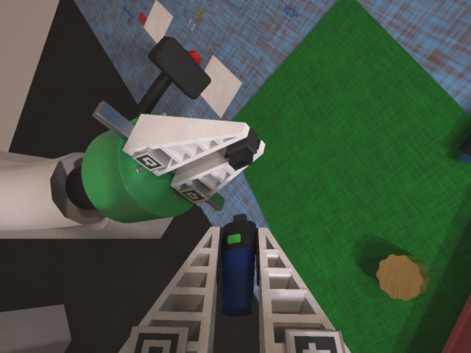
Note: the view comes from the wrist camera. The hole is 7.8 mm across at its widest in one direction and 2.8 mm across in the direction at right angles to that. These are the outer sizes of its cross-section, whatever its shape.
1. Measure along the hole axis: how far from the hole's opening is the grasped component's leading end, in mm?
35.3 mm
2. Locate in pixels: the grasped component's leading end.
(239, 215)
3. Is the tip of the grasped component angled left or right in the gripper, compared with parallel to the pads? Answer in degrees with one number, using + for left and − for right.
0
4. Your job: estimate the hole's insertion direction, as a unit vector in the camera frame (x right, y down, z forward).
[0.06, -0.78, 0.63]
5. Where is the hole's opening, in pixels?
(240, 164)
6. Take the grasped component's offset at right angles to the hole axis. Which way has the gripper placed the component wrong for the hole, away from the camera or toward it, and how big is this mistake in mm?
Toward the camera, 3.4 mm.
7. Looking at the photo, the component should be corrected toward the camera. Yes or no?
No
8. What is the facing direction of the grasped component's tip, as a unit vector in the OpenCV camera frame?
[0.01, -0.77, 0.64]
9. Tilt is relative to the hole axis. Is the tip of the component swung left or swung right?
It's swung left.
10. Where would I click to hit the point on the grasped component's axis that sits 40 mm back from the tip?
(237, 298)
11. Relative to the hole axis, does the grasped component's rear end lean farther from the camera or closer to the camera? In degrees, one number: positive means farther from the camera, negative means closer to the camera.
-1
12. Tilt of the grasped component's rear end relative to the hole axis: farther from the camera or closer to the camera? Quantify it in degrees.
Closer, 1 deg
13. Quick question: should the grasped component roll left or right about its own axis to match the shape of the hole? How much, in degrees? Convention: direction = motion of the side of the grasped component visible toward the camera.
Hard to tell from this view: probably between 35 deg left and 6 deg left. I'd look again from closer, or from another side.
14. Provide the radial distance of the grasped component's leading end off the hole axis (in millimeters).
3.6 mm
